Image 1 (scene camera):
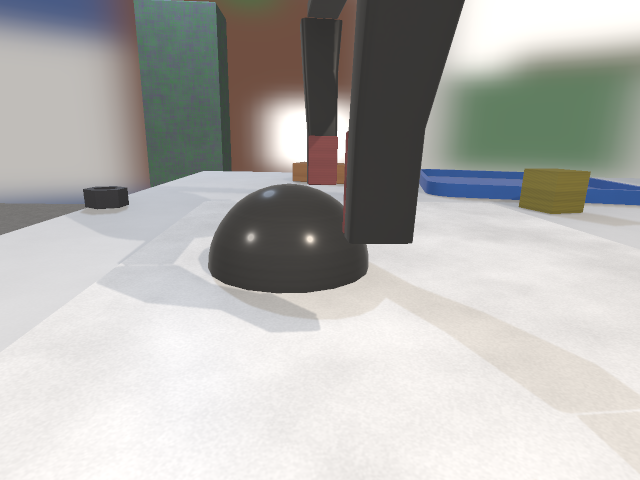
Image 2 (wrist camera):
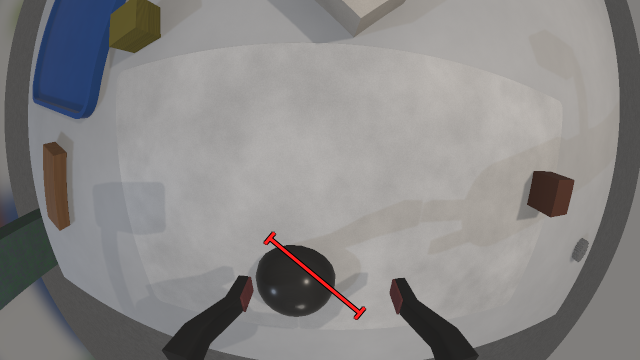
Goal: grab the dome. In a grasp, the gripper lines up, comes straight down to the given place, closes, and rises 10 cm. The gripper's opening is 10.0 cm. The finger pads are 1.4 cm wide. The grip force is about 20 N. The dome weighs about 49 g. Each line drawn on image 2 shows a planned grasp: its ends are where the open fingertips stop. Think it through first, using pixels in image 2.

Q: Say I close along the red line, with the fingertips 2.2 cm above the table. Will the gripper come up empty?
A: Open fingertips: (269, 238) and (359, 313)
Way in: clear.
The fingers overlap it by 0.7 cm from their tips.
They meet a corner or a slope.
That's too steep for friction to hold.
Answer: Yes
